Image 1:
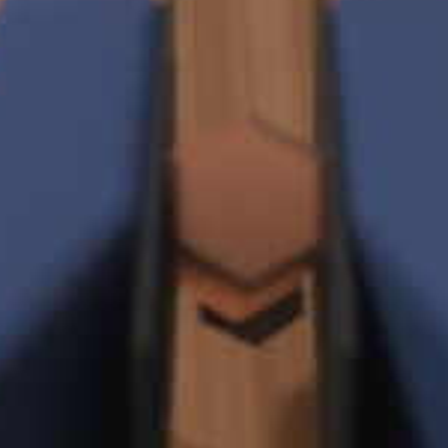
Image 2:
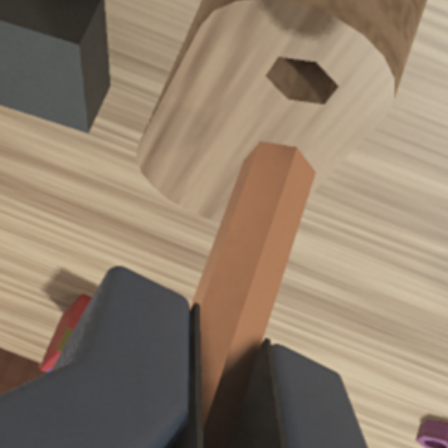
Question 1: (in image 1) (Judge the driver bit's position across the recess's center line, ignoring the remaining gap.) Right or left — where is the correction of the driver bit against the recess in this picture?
Right

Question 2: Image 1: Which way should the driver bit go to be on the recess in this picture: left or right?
right

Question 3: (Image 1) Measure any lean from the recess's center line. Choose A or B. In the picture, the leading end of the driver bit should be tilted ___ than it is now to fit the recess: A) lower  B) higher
A

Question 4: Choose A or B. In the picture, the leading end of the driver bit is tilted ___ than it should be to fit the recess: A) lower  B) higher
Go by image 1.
B

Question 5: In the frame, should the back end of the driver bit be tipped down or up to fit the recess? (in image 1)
up

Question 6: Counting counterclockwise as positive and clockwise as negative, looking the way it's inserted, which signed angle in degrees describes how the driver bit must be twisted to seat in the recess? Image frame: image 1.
5°

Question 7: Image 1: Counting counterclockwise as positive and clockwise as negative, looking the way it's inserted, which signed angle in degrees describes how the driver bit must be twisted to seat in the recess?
5°

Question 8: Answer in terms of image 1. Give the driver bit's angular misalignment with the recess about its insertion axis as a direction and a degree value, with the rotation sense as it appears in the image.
clockwise 5 deg
